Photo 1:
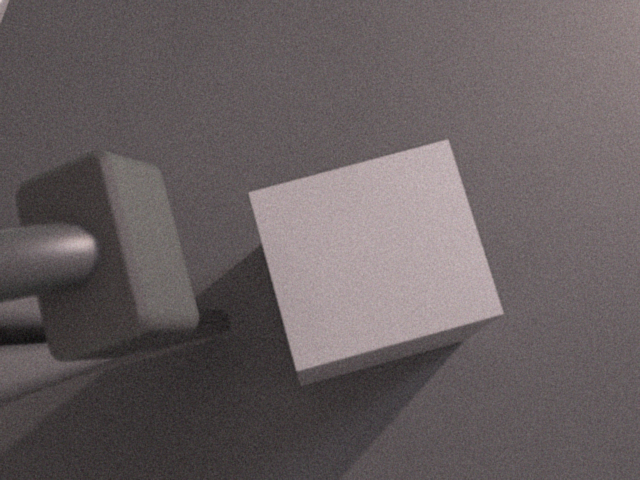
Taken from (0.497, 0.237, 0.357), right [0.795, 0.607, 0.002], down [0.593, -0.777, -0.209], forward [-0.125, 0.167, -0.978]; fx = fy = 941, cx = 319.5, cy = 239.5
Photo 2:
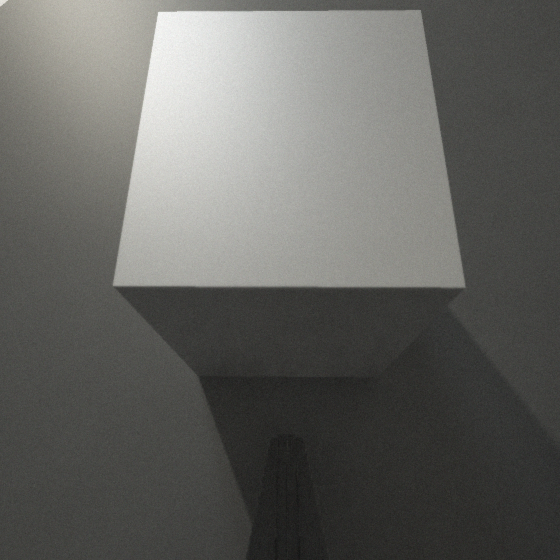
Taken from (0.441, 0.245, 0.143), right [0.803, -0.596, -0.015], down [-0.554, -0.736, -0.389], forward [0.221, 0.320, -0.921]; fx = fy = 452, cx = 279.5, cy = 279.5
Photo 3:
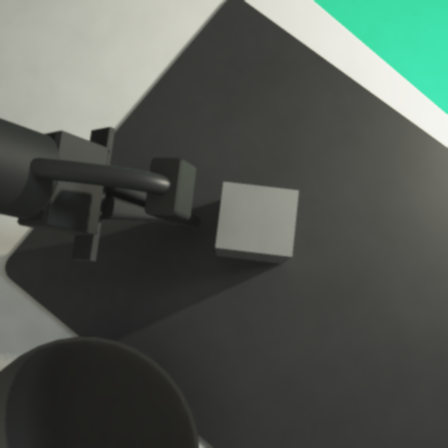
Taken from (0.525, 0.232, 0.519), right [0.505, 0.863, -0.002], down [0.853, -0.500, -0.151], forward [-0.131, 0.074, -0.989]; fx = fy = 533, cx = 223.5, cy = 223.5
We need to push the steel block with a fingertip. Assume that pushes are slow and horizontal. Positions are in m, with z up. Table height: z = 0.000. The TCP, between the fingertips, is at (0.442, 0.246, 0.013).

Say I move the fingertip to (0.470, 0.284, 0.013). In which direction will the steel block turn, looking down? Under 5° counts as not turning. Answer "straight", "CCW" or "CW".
straight

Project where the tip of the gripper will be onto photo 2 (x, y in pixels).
(285, 297)
